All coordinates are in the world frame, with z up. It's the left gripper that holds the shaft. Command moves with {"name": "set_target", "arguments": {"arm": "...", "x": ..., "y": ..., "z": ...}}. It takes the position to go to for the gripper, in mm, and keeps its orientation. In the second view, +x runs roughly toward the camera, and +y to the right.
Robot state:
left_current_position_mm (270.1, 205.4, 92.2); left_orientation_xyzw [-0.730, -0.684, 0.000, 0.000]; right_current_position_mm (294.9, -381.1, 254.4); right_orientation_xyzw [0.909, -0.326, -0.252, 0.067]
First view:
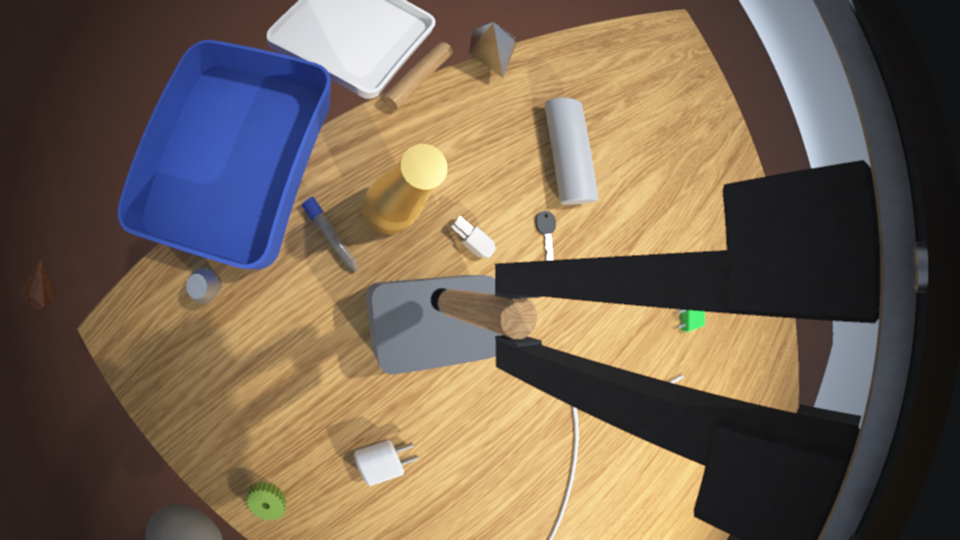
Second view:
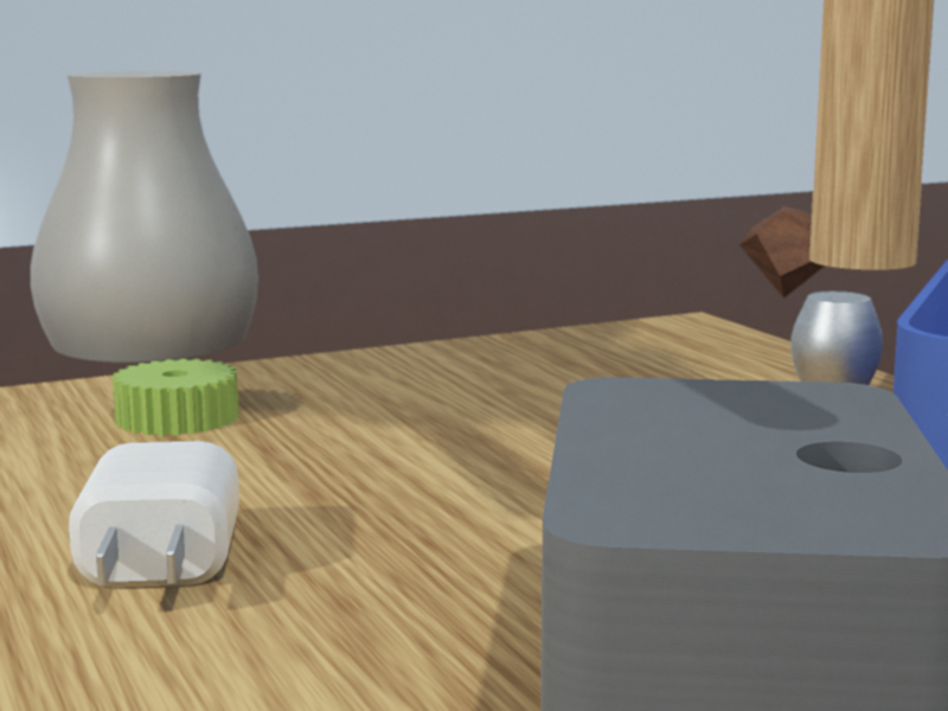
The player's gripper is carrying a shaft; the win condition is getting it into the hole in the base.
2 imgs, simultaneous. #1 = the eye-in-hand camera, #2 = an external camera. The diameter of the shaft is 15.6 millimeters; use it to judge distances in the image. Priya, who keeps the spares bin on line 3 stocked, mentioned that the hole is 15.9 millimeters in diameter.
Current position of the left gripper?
(270.1, 205.4, 92.2)
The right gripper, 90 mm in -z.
{"name": "set_target", "arguments": {"arm": "right", "x": 294.9, "y": -381.1, "z": 164.4}}
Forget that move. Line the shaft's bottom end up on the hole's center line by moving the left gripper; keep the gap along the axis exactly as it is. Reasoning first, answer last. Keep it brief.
Now at (270.1, 205.4, 92.2)
Move by (3.7, -0.9, 0.0)
x: 270.1 + 3.7 = 273.8
y: 205.4 - 0.9 = 204.5
z: 92.2 + 0.0 = 92.2
Answer: {"name": "set_target", "arguments": {"arm": "left", "x": 273.8, "y": 204.5, "z": 92.2}}
